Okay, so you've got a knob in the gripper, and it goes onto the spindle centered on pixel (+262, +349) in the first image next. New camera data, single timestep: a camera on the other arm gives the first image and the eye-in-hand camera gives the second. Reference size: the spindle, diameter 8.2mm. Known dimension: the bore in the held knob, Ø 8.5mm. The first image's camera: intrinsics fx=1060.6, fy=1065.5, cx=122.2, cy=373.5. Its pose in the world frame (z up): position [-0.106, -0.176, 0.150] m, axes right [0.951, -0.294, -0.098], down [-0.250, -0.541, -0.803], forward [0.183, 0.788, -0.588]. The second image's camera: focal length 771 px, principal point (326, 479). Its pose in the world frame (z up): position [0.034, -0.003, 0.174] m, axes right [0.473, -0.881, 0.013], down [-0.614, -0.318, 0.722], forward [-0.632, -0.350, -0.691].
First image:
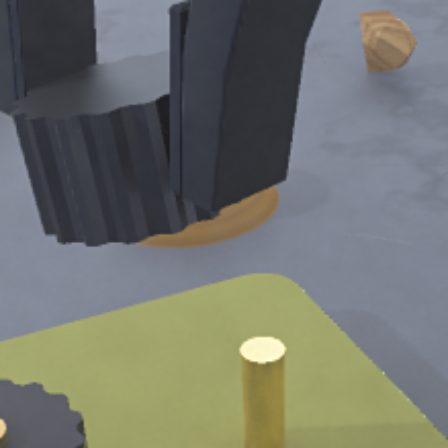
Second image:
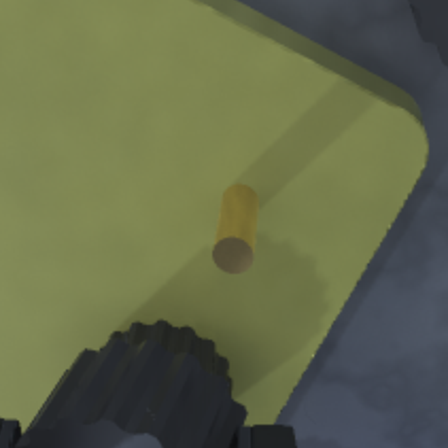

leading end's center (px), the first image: (145, 202)
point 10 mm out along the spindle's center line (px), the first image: (261, 303)
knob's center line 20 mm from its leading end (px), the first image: (119, 84)
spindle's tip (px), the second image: (233, 255)
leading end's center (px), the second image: (157, 419)
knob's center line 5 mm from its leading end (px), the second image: (148, 437)
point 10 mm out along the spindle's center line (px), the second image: (229, 283)
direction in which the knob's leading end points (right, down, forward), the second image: [0.17, -0.70, 0.69]
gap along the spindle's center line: 33 mm
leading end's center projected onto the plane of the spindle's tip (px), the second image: (178, 316)
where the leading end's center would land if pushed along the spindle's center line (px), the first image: (160, 361)
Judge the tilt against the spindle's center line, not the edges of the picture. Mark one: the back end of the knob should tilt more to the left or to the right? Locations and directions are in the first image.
right
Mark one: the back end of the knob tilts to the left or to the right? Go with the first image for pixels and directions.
left
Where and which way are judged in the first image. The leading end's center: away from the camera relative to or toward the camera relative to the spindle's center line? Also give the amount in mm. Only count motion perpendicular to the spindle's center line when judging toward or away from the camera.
toward, 2 mm
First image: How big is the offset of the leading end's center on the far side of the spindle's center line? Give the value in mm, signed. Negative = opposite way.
-2
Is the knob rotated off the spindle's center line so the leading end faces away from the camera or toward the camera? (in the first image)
toward
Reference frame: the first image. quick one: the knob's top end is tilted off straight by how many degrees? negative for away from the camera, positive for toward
-8°
